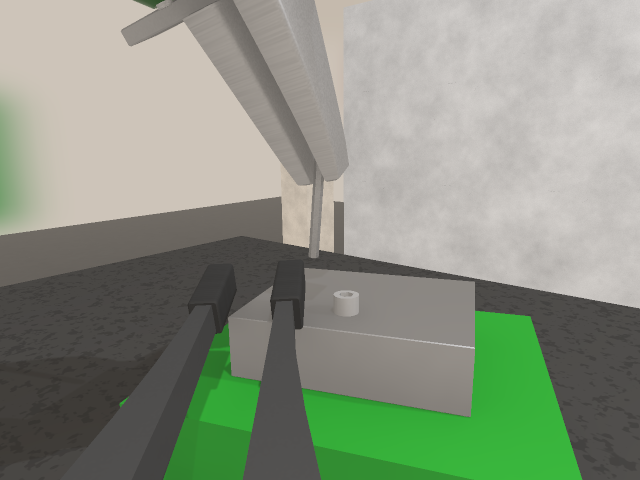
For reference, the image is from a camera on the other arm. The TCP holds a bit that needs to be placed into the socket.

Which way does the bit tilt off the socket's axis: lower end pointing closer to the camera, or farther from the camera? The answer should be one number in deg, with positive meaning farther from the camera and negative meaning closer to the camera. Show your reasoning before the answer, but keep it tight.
If it were straight, the bit would be seen about 76° from end-on
It's seen about 74° from end-on
Its tail end leans 76 - 74 = 2° closer to the camera, so its lower end points farther from the camera
So: 2
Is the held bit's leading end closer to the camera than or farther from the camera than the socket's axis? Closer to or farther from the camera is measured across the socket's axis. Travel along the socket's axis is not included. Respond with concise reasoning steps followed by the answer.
Lower end at [313, 257], socket at [346, 294]
Gap along the axis ≈ 3.0 mm
Pushed straight in, it lands at [313, 264]
Its miss has a component of 29.6 px farther from the camera
Scale that way ≈ 0.83 px/mm
Offset = 29.6 / 0.83 = 35.7 mm
So: farther
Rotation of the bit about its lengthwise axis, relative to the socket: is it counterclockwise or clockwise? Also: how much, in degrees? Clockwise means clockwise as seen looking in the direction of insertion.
Hard to tell from this view: somewhere between 52° clockwise and 6° clockwise. I'd look again from closer, or from another side.
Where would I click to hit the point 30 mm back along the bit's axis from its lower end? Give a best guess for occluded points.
[318, 181]
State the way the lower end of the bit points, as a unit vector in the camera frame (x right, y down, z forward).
[-0.07, 0.97, 0.24]
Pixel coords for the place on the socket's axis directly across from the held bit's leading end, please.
[346, 285]
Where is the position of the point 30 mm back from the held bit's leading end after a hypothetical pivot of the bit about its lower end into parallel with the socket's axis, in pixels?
[312, 180]
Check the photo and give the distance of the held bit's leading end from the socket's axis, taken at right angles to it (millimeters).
37.5 mm
